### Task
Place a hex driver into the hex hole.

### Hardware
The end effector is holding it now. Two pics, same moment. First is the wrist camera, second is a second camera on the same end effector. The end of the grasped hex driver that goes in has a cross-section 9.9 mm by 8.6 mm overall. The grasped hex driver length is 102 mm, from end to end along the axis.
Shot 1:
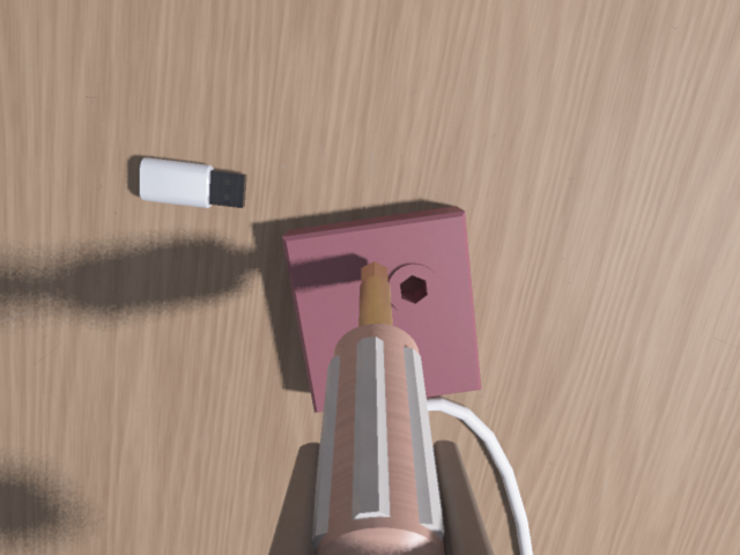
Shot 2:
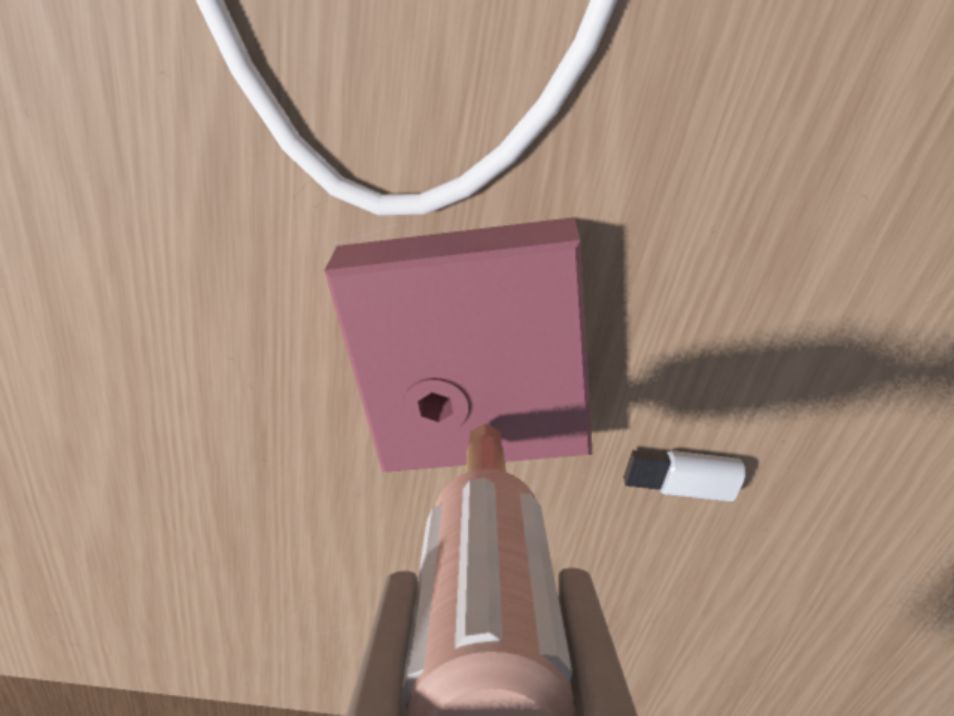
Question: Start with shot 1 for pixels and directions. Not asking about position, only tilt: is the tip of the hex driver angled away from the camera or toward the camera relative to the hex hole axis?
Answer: Toward

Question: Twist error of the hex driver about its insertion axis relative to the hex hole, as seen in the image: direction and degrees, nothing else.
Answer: clockwise 6°

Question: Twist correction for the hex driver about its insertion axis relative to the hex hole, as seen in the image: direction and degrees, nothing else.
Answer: counterclockwise 6°

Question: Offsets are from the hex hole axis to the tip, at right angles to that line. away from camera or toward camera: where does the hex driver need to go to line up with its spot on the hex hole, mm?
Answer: away from camera, 10.9 mm

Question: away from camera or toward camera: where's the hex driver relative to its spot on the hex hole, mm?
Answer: toward camera, 10.9 mm
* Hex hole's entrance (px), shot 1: (413, 289)
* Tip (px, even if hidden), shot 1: (374, 273)
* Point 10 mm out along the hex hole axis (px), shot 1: (417, 297)
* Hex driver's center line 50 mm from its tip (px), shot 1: (376, 374)
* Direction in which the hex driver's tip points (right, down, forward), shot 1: [0.00, -0.52, 0.85]
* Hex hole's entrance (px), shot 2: (435, 407)
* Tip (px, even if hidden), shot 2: (485, 439)
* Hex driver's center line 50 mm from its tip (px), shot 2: (487, 532)
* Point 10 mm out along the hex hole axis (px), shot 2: (432, 430)
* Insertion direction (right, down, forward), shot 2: [0.03, -0.54, 0.84]
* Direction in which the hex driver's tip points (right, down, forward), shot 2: [0.00, -0.27, 0.96]
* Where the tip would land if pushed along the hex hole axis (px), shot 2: (485, 428)
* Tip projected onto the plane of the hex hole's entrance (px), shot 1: (374, 270)
